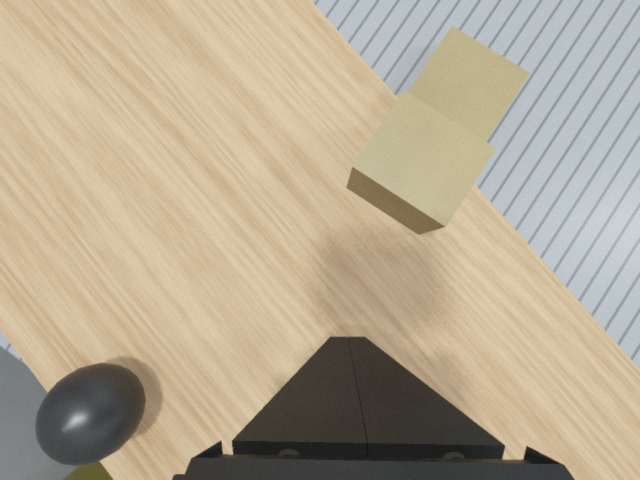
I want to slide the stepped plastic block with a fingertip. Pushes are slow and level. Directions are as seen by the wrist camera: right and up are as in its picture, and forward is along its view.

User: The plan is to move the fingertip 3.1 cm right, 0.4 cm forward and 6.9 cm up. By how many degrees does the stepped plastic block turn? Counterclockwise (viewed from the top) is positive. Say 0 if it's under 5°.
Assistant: 0

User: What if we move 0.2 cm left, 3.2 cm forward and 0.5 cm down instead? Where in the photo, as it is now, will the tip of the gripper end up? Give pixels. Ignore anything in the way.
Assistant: (338, 333)

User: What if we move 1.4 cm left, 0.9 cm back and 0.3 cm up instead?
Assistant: (312, 341)

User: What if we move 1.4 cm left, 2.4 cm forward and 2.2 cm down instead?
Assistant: (316, 372)

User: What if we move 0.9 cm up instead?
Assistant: (346, 322)

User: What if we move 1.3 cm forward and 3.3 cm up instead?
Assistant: (345, 262)

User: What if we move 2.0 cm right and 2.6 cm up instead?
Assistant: (395, 281)
